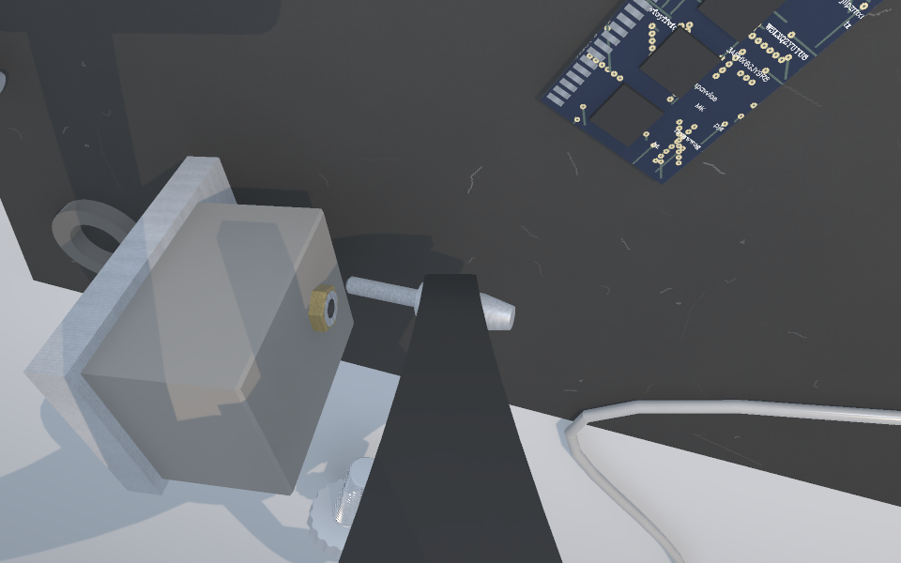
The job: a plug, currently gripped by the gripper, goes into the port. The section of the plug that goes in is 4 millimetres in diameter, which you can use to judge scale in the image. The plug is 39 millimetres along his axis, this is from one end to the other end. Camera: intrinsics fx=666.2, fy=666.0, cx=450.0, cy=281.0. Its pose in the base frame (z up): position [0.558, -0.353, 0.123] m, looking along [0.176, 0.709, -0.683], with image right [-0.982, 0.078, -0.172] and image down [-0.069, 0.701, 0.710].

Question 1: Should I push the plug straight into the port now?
Not yet. Tilt the plug's tail end 7 degrees toward the top of the picture and 5 degrees further from the camera, pivoting on its tip. Move the plug 5.8 mm toward the bottom of the picture and 5.3 mm nearer to the camera. Then push it straight in.
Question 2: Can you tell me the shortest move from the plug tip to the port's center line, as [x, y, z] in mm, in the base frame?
[0.0, -0.1, 7.8]
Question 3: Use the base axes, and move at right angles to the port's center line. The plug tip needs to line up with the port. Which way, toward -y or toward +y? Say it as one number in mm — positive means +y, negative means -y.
-0.1
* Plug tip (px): (348, 284)
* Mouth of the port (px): (331, 308)
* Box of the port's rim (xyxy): [327, 298, 334, 318]
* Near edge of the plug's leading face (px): (345, 284)
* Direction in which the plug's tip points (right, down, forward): [-0.94, -0.19, 0.27]
